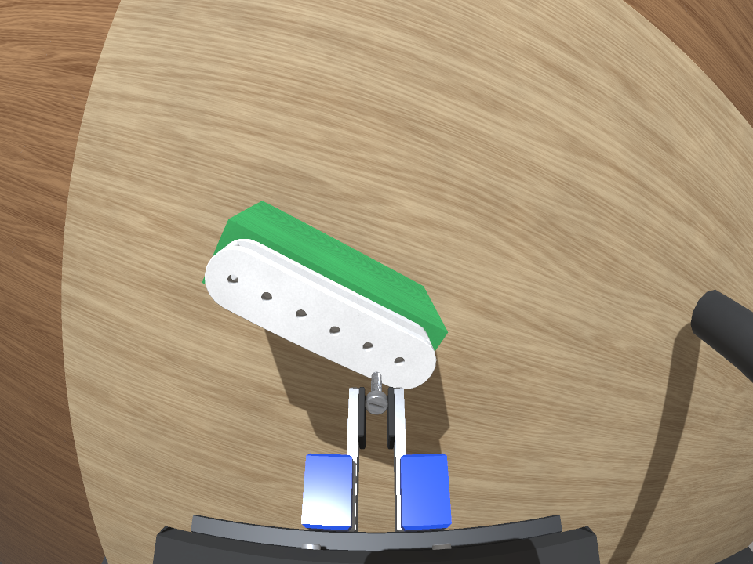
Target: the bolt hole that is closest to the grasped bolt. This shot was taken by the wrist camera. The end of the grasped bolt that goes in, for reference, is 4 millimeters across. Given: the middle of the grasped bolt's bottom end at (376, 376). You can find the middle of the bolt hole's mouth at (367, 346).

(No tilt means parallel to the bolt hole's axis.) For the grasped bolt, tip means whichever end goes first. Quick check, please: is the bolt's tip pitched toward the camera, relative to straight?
No
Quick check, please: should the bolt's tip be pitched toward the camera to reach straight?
Yes
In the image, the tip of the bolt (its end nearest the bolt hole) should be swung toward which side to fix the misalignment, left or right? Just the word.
left
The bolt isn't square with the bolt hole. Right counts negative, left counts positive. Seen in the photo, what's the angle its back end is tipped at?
3°
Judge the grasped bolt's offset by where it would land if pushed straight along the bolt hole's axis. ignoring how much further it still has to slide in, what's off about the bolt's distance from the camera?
it's too far
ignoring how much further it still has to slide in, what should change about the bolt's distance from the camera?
make it closer
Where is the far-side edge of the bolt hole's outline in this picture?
(368, 351)
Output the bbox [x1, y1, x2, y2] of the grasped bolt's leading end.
[371, 371, 381, 380]
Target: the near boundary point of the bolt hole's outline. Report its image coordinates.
(367, 342)
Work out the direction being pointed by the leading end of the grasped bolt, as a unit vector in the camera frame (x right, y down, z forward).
[0.00, -0.22, 0.98]
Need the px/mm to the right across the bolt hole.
2.4
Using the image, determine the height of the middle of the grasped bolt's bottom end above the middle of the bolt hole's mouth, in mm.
17.1 mm
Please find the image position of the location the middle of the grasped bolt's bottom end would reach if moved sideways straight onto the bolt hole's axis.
(369, 368)
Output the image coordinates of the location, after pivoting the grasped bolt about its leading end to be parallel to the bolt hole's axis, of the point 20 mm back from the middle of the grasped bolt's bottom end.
(380, 407)
